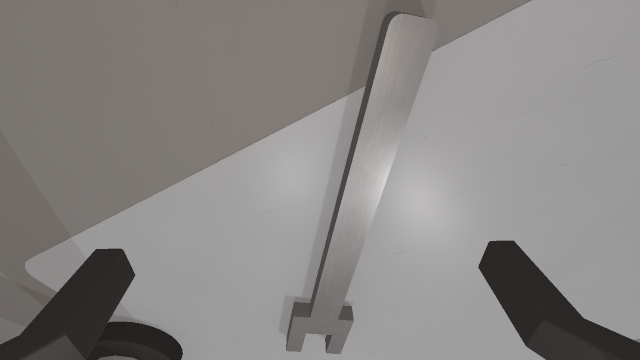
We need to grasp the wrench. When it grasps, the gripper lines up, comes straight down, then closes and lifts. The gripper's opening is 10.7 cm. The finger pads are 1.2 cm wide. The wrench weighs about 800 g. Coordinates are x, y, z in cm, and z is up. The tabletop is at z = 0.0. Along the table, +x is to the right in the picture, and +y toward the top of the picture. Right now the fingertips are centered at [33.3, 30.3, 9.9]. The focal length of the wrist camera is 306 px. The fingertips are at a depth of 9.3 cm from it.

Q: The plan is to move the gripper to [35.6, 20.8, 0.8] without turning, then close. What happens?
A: It's held firmly, and lifts cleanly.

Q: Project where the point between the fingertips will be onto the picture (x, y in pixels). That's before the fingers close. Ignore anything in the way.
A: [341, 252]

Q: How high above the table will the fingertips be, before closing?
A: 0.8 cm

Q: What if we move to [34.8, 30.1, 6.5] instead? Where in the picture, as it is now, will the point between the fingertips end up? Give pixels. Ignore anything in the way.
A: [345, 195]

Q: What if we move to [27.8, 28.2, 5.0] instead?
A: [192, 211]

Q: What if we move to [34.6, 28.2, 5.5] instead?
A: [336, 216]

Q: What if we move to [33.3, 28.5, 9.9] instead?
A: [310, 295]

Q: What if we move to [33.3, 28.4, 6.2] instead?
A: [309, 223]

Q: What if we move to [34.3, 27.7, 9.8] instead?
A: [337, 305]

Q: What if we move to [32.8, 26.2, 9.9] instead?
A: [298, 335]
